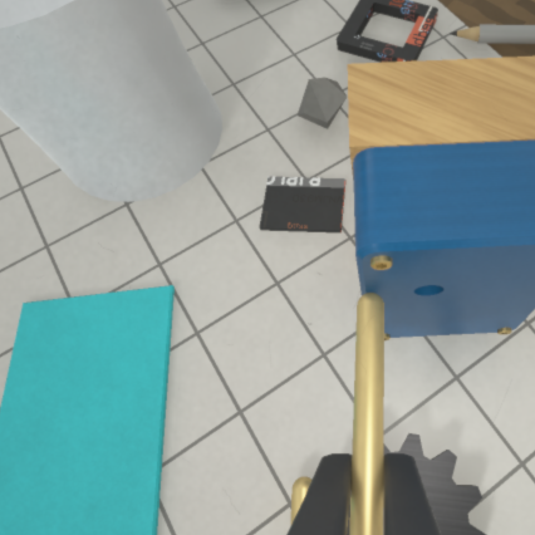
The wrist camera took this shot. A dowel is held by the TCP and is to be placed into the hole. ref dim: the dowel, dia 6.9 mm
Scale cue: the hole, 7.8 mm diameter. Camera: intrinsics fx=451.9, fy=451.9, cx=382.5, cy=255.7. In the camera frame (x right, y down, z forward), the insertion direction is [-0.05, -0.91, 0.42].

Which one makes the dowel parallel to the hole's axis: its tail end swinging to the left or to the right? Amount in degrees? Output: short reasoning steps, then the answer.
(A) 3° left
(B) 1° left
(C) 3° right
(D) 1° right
Tip at (370, 293)
50 mm back along its center line: (366, 520)
If it were straight, that would be at (380, 520)
The difference has a component of 13.4 px to the left
At about 4.8 px/mm, that's 13.4 / 4.8 = 2.8 mm
Its tail end leans asin(2.8 / 50) = 3° that way, so its tip points to the right
=> C

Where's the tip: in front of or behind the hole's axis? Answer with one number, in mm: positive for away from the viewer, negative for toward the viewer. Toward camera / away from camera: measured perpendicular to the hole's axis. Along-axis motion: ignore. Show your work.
Tip at (370, 293), hole at (428, 290)
Gap along the axis ≈ 0.2 mm
Pushed straight in, it lands at (370, 292)
Its miss has a component of 1.6 px toward the viewer
Scale that way ≈ 1.34 px/mm
Offset = 1.6 / 1.34 = 1.2 mm
=> -1.2
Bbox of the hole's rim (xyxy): [413, 285, 444, 295]
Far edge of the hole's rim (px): (428, 295)
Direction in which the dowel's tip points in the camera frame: [0.01, -0.91, 0.41]
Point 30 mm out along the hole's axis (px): (440, 414)
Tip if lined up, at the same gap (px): (428, 291)
